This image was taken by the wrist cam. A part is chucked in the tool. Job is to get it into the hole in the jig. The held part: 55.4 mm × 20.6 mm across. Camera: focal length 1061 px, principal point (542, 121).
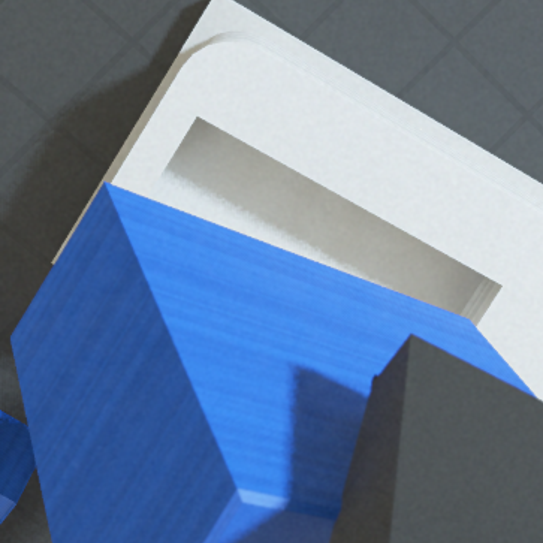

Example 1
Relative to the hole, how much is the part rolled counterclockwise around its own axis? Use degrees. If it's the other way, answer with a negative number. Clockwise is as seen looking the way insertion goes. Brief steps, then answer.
Across its leading end, its midline runs from (227, 388) to (305, 260)
Matched to the hole, that would run from (227, 388) to (305, 260)
So it's rolled about 0°
Answer: 0

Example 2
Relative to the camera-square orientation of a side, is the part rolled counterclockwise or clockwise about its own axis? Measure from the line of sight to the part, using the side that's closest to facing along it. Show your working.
Across its leading end, its midline runs from (227, 388) to (305, 260)
Square to the camera, that would run from (195, 366) to (333, 284)
So it's rolled about 35° counterclockwise
Answer: counterclockwise

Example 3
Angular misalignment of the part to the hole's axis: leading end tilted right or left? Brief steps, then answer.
Leading end at (266, 324)
20 mm back along its center line: (319, 416)
If it were straight, that would be at (255, 396)
The difference has a component of 65.6 px right
At about 9.24 px/mm, that's 65.6 / 9.24 = 7.1 mm
Its back end leans asin(7.1 / 20) = 21° that way, so its leading end points left
Answer: left

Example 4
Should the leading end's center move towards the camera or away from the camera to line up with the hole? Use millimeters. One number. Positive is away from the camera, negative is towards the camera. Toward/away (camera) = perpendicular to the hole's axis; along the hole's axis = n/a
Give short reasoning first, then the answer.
Leading end at (266, 324), hole at (321, 261)
Gap along the axis ≈ 36.2 mm
Pushed straight in, it lands at (280, 235)
Its miss has a component of 22.8 px towards the camera
Scale that way ≈ 5.93 px/mm
Offset = 22.8 / 5.93 = 3.8 mm
Answer: 3.8

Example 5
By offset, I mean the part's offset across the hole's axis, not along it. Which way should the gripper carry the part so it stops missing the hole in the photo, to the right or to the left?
It should carry it to the right.

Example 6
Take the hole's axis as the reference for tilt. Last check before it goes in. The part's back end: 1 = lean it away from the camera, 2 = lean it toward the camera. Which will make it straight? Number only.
2

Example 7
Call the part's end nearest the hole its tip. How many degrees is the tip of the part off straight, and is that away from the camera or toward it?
9°, toward the camera

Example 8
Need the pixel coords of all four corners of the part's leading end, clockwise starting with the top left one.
(105, 185), (462, 319), (390, 432), (17, 331)

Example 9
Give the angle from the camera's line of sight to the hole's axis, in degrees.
19°

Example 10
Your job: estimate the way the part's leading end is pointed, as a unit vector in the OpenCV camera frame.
[-0.50, -0.36, 0.78]

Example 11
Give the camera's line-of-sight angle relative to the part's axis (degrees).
36°

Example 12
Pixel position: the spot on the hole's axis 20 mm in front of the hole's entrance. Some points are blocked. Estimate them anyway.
(319, 307)
